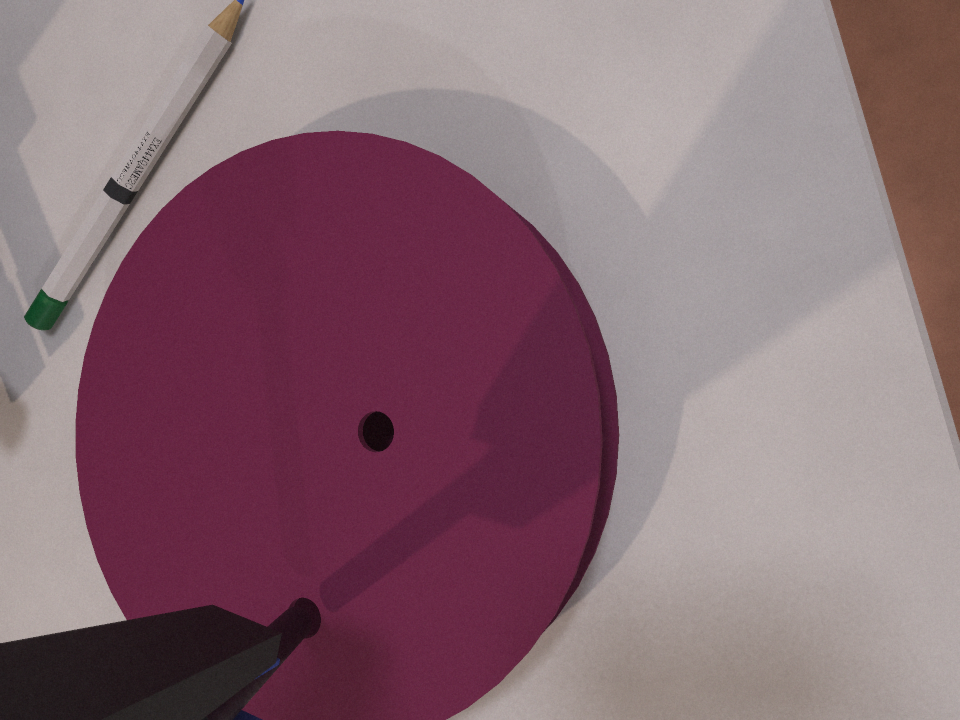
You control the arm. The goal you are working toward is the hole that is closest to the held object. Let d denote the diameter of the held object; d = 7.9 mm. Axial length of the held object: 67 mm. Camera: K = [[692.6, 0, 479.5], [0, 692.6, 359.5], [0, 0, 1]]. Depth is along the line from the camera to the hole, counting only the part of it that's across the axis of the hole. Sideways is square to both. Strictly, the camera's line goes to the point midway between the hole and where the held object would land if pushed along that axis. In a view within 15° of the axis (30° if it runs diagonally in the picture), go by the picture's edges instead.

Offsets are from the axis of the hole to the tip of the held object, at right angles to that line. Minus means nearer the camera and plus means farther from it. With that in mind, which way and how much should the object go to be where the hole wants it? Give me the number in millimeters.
+3 mm
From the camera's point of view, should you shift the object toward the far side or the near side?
The far side
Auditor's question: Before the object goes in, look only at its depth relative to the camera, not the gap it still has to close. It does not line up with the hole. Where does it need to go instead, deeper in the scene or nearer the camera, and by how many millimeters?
Deeper in the scene, 3 mm
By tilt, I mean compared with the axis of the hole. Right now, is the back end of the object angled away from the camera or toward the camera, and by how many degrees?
Toward the camera, 21 degrees
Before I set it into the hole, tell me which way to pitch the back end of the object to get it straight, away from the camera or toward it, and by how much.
Away from the camera by 21°
